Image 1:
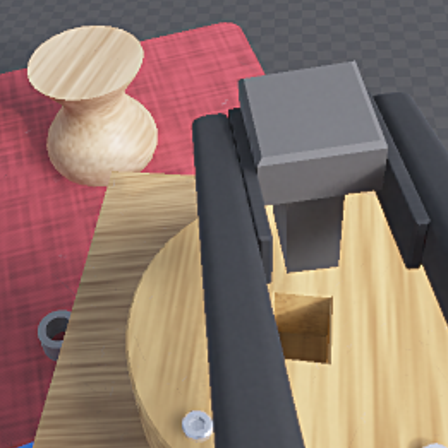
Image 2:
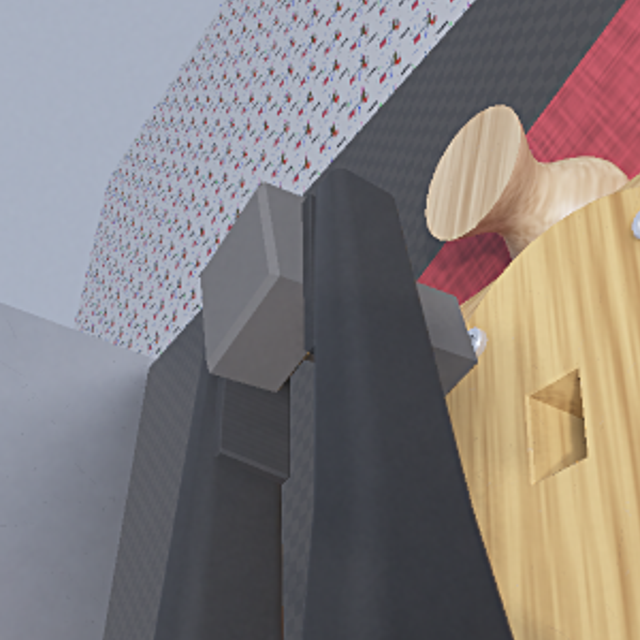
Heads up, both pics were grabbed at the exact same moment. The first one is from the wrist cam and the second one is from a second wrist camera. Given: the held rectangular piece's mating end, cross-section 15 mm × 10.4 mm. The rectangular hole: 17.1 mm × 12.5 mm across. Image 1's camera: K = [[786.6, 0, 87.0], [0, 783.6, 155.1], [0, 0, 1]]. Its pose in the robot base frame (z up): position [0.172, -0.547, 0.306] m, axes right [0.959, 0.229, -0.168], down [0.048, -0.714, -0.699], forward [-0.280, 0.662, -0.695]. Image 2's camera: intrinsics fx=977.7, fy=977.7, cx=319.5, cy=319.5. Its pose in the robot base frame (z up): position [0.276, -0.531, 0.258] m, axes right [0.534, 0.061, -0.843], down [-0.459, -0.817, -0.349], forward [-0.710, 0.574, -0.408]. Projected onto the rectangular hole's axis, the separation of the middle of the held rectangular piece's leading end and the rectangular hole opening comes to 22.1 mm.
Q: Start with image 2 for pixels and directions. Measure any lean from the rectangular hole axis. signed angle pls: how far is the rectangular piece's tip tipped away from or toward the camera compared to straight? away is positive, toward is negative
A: +3°
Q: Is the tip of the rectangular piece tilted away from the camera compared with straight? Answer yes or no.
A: yes
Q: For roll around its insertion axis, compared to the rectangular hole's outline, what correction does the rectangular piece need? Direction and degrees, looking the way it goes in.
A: Clockwise 14°
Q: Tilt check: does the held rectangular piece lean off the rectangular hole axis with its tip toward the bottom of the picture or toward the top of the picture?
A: Up
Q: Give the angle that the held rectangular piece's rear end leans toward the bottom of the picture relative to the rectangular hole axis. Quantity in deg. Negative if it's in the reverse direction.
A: +4
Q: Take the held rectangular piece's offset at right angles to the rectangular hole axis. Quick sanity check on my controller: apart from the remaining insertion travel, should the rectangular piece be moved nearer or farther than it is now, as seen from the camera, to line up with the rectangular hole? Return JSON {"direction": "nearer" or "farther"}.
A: {"direction": "nearer"}
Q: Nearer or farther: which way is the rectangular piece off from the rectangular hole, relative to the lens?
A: Farther
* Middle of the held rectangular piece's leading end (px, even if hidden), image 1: (304, 242)
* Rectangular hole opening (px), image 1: (300, 325)
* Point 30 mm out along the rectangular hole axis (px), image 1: (303, 242)
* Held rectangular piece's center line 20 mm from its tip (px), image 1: (306, 184)
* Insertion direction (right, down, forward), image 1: [0.17, 0.70, 0.70]
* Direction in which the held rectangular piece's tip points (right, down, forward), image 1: [0.19, 0.64, 0.74]
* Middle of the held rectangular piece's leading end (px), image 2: (453, 350)
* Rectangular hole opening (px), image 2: (554, 424)
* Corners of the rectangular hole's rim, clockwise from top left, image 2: (526, 395), (576, 366), (585, 455), (532, 481)
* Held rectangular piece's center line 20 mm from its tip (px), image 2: (353, 315)
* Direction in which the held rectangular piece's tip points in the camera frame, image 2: [0.85, 0.28, 0.45]
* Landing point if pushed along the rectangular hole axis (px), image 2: (552, 392)
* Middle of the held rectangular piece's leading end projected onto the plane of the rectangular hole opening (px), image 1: (302, 302)
